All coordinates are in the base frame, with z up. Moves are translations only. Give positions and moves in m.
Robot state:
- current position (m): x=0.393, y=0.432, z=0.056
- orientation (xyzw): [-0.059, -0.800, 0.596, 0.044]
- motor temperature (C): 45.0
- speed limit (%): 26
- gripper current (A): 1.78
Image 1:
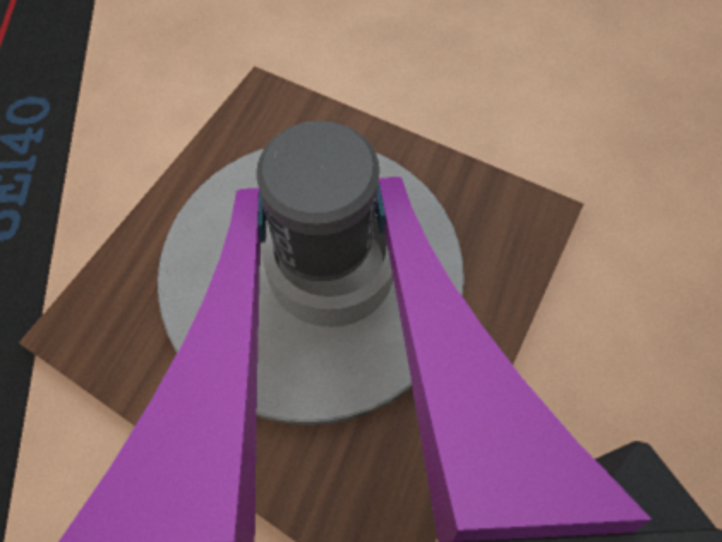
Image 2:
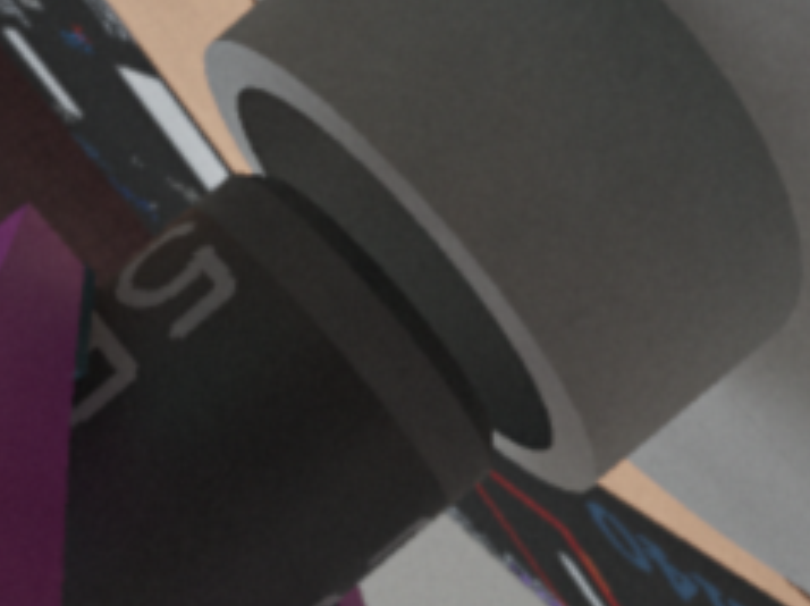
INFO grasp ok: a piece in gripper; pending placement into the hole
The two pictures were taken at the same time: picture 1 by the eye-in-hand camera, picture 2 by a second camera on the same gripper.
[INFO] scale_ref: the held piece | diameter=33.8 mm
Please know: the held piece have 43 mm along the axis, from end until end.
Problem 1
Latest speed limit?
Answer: 26%

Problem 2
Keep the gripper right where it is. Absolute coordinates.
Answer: x=0.393, y=0.432, z=0.056

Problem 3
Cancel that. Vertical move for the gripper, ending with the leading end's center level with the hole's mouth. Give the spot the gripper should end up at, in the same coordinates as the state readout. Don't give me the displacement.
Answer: x=0.393, y=0.432, z=0.054
